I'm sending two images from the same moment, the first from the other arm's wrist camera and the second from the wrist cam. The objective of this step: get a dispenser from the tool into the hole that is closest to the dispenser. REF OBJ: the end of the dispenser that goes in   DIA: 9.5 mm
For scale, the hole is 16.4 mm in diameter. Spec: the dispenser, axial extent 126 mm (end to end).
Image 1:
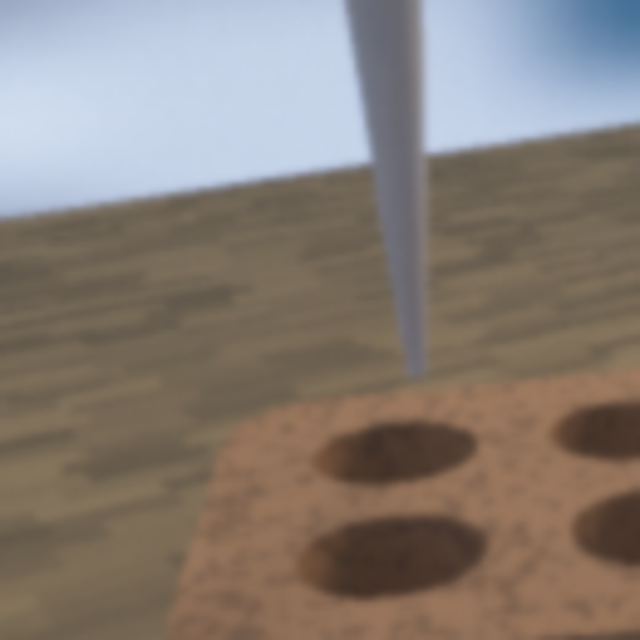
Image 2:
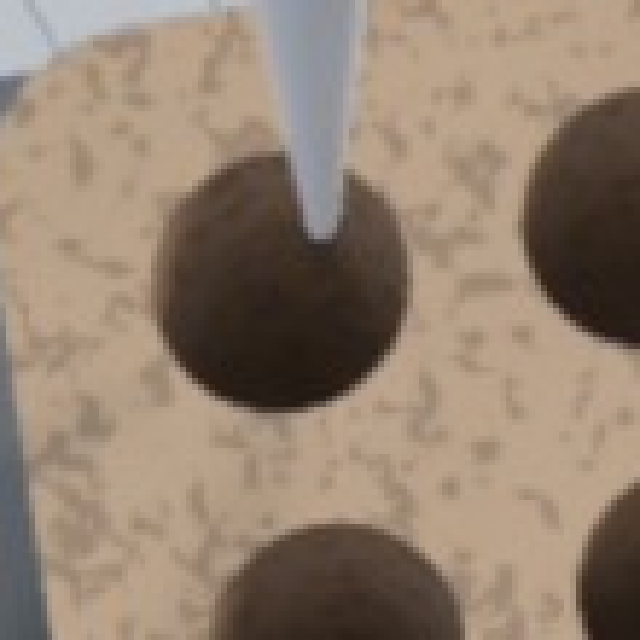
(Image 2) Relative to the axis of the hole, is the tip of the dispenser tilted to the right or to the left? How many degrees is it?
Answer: 0°
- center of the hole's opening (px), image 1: [395, 451]
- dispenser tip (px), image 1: [417, 374]
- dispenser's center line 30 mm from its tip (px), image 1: [390, 70]
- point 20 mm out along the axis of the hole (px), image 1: [376, 257]
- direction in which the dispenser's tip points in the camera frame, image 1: [0.04, 0.96, 0.26]
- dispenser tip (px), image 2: [322, 222]
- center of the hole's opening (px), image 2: [280, 283]
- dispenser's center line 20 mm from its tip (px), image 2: [313, 58]
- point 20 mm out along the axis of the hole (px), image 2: [266, 132]
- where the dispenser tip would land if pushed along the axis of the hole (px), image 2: [325, 279]
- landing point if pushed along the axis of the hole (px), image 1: [424, 450]
